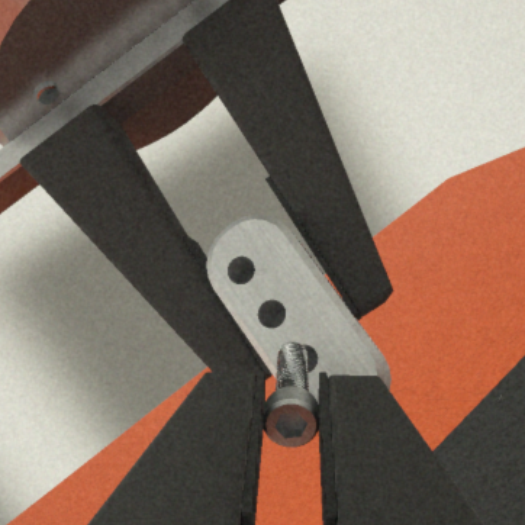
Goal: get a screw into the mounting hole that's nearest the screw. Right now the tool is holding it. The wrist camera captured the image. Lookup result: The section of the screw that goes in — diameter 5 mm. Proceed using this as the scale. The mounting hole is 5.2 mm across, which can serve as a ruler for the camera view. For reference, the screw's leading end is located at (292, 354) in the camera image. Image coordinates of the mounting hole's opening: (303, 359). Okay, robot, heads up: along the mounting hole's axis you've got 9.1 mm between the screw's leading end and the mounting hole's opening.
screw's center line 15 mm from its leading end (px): (291, 400)
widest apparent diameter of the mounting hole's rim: 30 px
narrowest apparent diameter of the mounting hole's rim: 29 px
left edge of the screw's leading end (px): (278, 355)
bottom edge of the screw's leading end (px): (292, 367)
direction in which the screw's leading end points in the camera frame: [0.02, -0.45, 0.89]
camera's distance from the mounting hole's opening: 12.2 cm
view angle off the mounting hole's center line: 12°
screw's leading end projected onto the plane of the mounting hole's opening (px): (303, 359)
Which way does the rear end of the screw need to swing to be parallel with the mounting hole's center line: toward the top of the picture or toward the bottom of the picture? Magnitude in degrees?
31° up
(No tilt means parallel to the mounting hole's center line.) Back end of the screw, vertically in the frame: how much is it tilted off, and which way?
31°, down
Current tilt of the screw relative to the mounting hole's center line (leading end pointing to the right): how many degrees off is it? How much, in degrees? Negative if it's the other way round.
-10
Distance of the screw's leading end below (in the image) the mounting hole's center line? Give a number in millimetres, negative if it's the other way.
0.0
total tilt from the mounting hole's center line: 33°
